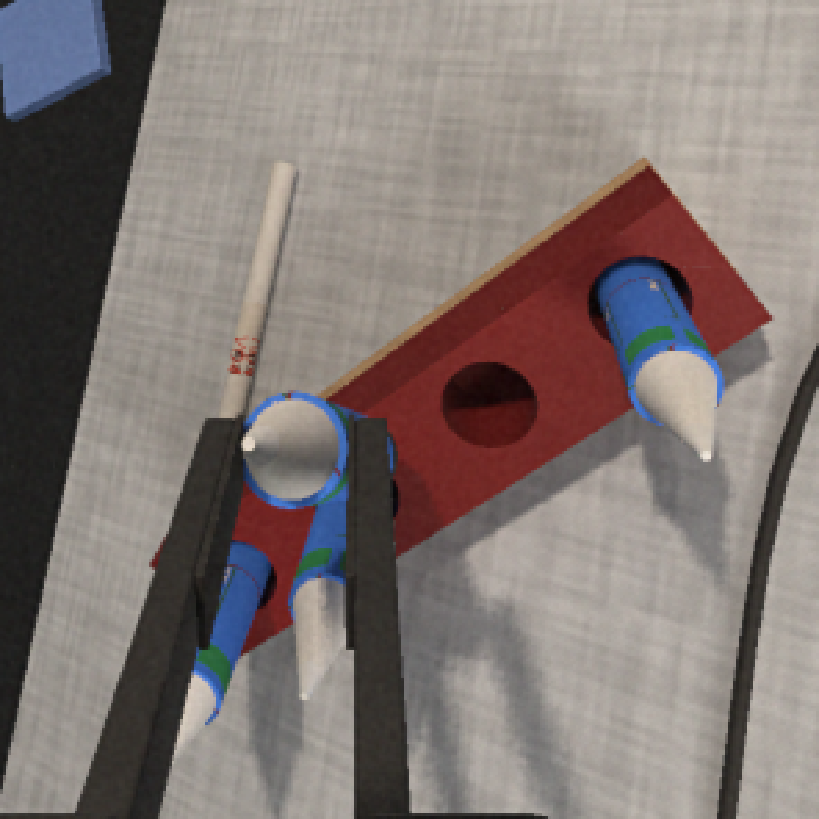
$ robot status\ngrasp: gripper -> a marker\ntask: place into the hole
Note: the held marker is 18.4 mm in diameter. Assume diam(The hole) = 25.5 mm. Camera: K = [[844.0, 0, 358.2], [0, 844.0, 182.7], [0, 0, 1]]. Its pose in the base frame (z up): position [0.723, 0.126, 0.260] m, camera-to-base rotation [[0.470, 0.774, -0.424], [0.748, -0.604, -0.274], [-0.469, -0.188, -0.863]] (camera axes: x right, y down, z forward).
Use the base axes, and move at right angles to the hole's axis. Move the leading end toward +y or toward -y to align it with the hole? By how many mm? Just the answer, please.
24 mm +y
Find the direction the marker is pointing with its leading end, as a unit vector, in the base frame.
[-0.07, -0.33, -0.94]
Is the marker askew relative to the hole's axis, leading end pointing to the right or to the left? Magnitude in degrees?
5 degrees right
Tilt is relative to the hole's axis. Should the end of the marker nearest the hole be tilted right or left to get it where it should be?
left
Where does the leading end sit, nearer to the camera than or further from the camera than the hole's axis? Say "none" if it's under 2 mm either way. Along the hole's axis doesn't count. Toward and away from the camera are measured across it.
further
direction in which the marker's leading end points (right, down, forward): [0.17, 0.32, 0.93]
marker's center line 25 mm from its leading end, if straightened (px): [343, 522]
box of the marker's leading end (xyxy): [327, 421, 394, 492]
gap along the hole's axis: 26 mm
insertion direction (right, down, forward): [0.15, -0.25, 0.96]
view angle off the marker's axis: 9 degrees
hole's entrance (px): [488, 405]
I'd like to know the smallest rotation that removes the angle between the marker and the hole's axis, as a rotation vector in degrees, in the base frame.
[17, 27, -10]
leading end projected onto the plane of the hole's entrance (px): [374, 402]
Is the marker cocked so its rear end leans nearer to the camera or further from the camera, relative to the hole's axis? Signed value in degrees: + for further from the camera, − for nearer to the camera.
-33
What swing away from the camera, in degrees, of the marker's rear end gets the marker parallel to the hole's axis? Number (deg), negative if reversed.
33
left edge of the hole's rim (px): [441, 397]
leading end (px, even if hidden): [360, 456]
